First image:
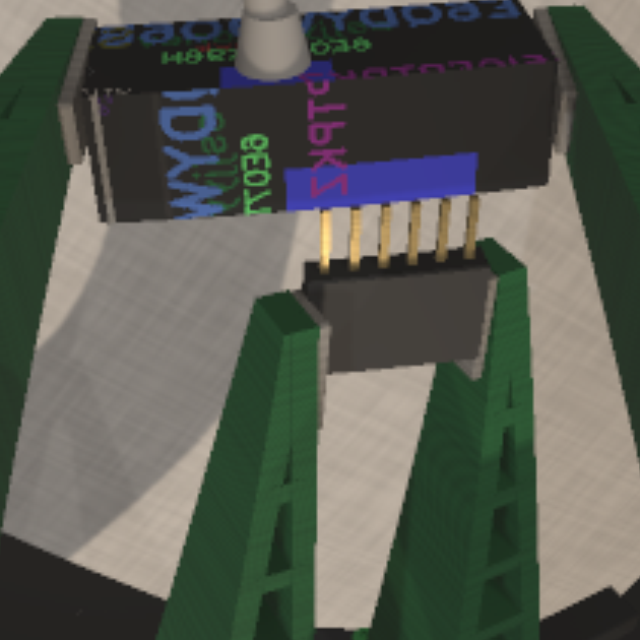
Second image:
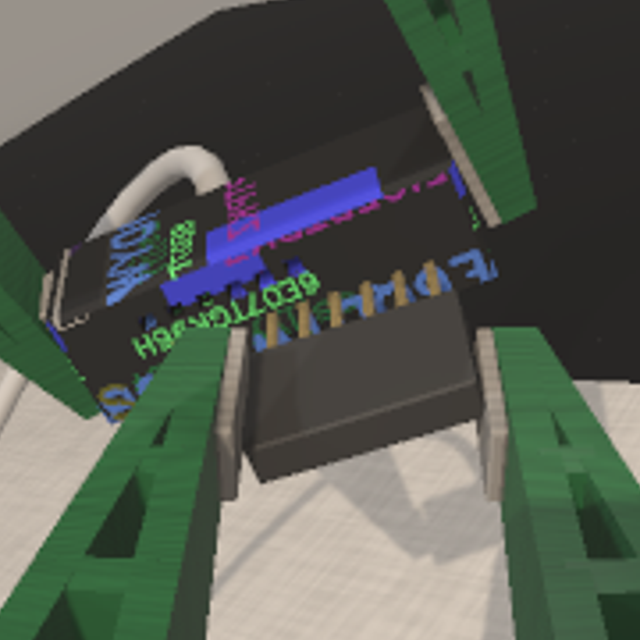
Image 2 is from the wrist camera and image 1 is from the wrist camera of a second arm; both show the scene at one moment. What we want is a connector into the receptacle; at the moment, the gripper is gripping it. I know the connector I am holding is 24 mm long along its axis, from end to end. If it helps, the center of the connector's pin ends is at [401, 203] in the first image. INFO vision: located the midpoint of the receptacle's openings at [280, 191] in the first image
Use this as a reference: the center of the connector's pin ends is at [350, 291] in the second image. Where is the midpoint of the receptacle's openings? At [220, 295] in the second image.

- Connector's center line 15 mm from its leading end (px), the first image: [394, 303]

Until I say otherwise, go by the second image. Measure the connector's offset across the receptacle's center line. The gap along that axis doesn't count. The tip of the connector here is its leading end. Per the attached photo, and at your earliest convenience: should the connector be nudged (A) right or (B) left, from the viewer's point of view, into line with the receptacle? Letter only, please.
B

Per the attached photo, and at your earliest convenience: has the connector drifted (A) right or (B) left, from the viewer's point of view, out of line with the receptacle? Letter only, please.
A
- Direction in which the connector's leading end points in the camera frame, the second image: [-0.06, -0.51, 0.86]

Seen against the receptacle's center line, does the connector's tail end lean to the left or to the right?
Left

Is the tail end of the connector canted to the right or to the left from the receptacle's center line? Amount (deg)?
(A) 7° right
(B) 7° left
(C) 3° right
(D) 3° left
D
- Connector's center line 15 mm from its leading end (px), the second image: [359, 375]
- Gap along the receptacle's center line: 5 mm

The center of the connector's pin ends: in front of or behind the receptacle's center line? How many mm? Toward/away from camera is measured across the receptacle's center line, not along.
In front, 2 mm

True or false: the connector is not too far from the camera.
True

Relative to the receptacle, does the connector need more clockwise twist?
No.

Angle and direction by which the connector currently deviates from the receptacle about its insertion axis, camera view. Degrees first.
2° clockwise
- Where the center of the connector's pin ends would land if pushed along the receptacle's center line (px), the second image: [346, 267]
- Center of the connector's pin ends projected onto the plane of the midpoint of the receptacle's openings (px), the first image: [401, 168]
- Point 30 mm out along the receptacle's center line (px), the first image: [291, 385]

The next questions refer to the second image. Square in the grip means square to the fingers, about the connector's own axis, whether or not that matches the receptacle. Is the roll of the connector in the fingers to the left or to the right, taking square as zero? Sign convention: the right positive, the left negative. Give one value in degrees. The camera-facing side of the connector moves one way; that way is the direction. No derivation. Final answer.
-19
